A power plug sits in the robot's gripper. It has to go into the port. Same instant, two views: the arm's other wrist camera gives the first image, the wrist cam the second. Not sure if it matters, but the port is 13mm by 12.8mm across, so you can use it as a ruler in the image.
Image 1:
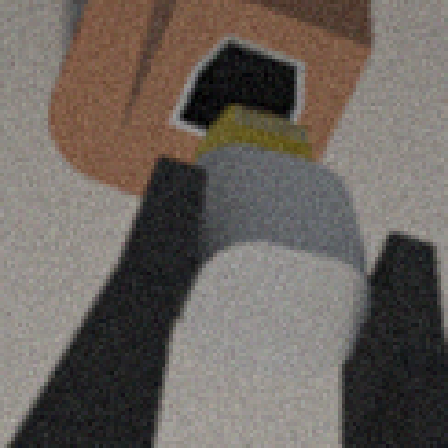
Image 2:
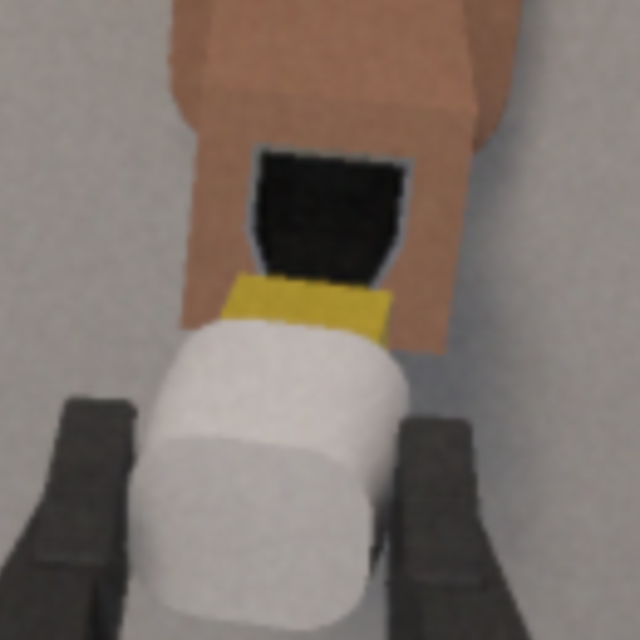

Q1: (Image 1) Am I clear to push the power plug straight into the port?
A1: No. Swing the power plug's rear end 8° to the left and 2° toward the viewer, pivoting on its leading end. Twist it 2° clockwise, as seen from its rear end. Shift the power plug 1.4 mm to the left and 1.9 mm away from the viewer. Then push it straight in.
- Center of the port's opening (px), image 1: [244, 96]
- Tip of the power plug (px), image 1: [249, 160]
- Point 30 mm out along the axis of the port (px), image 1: [230, 221]
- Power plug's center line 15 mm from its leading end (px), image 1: [263, 236]
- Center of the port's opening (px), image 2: [325, 222]
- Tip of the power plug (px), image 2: [311, 349]
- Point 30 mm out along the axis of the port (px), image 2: [323, 387]
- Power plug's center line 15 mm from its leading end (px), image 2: [280, 440]
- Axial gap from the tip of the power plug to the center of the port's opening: 19.8 mm
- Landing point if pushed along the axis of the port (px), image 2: [314, 244]
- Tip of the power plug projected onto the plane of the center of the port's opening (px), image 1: [257, 83]
